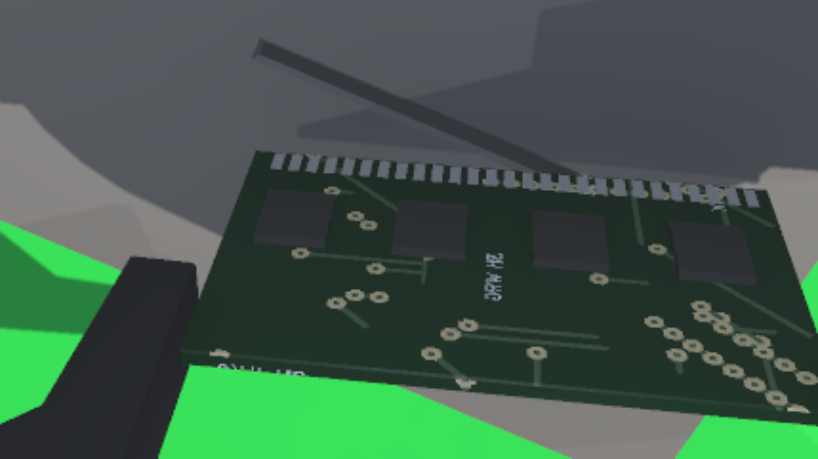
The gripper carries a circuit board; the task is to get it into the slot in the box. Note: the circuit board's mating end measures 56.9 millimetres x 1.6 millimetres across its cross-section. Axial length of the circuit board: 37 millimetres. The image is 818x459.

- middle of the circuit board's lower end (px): x=505, y=175
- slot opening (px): x=491, y=147
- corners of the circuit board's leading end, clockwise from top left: x=263, y=150, x=758, y=188, x=757, y=201, x=263, y=162
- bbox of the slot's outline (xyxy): [262, 45, 719, 247]
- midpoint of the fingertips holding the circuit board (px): x=503, y=335
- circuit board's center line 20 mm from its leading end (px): x=503, y=277
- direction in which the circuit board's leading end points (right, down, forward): [0.13, -0.32, 0.94]
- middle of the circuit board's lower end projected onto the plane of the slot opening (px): x=505, y=159

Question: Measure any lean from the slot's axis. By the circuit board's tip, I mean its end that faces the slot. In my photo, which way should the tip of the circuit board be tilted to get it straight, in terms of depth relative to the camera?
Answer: Toward the camera

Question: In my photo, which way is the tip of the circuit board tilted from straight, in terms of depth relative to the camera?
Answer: Away from the camera

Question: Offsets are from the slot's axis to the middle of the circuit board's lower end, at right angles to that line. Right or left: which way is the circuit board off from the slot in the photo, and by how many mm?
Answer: Right, 1.8 mm

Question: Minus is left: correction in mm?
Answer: -1.8 mm

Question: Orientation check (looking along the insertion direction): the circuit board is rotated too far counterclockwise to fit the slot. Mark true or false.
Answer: True

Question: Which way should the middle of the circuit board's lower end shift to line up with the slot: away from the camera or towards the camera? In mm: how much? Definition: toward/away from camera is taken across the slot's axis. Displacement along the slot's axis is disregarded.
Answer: 1.5 mm towards

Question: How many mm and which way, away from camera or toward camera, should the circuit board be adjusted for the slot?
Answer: 1.5 mm toward the camera.
